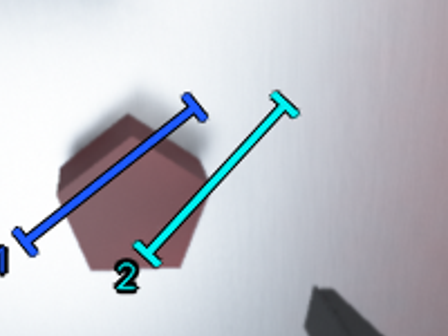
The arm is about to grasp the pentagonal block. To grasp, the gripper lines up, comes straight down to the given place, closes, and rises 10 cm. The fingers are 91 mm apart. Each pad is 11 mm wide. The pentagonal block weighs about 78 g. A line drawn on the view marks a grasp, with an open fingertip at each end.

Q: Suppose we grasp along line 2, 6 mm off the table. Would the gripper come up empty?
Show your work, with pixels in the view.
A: Open fingertips: (147, 253) and (284, 104)
Way in: clear.
The fingers overlap it by 26 mm from their tips.
They only catch its edge, so the first finger pushes it aside.
Answer: Yes.
